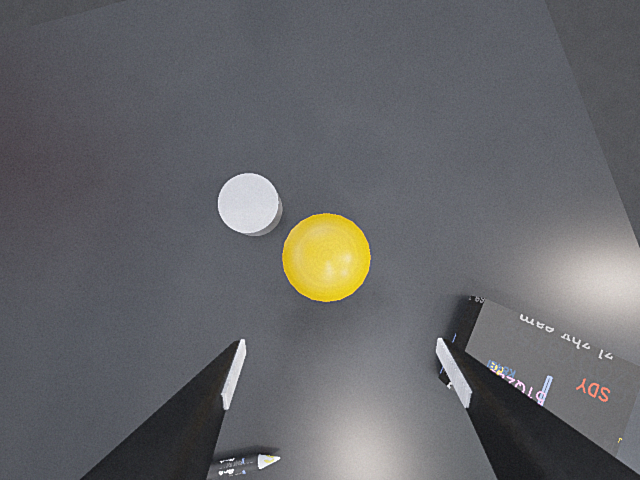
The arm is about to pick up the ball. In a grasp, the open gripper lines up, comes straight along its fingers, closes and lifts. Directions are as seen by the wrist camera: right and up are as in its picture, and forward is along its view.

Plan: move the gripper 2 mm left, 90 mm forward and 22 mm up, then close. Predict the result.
It's held firmly, and lifts cleanly.
